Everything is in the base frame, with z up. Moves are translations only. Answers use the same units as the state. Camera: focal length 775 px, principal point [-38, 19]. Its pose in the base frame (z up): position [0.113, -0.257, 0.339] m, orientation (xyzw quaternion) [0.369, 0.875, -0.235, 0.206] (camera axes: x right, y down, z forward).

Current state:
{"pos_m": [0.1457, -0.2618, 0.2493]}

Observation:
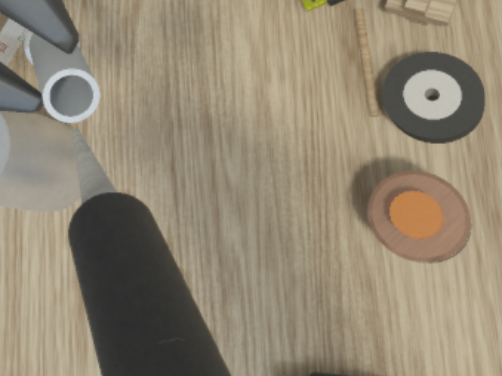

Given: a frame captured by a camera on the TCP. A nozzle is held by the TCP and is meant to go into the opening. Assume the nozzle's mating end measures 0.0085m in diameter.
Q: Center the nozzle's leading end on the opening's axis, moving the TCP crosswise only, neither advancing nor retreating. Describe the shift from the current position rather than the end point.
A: [-0.0017, 0.0007, -0.0006]
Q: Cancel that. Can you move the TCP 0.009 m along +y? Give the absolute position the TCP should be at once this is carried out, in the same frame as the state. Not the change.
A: [0.1457, -0.2528, 0.2493]
